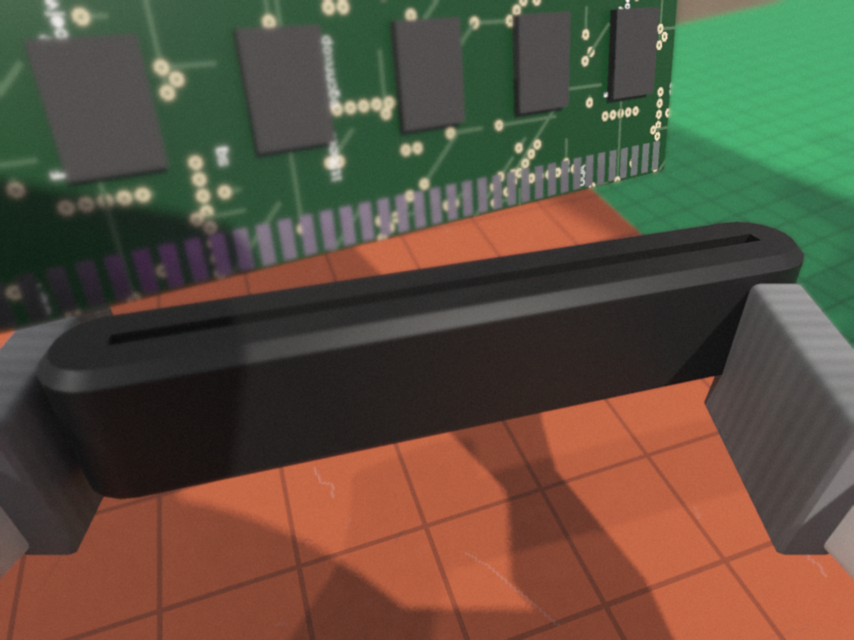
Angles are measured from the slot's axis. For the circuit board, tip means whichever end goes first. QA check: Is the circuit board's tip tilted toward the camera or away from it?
The tip is tilted 9.3° toward the camera.

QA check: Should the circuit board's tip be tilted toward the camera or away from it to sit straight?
The tip should be tilted 9.3° away from the camera.

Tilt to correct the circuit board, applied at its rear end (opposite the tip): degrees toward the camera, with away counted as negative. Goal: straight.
9.3°

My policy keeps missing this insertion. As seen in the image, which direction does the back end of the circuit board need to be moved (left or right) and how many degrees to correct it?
Right, 3.1 degrees

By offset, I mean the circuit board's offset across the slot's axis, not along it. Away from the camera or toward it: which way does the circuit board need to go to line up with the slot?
away

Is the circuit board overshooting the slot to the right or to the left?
left
